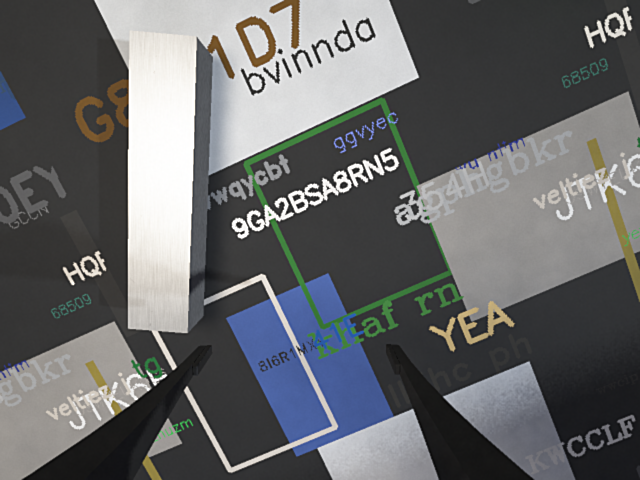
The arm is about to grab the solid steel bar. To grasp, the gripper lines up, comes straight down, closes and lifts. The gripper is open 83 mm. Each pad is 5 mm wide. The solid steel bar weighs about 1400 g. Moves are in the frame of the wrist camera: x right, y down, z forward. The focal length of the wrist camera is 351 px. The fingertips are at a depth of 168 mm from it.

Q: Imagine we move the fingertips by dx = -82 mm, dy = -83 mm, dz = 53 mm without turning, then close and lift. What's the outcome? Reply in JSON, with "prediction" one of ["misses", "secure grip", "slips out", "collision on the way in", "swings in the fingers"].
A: {"prediction": "secure grip"}

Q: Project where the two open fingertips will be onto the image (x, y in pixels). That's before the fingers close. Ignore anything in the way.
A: (108, 190) and (240, 189)

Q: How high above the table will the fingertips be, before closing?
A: 10 mm
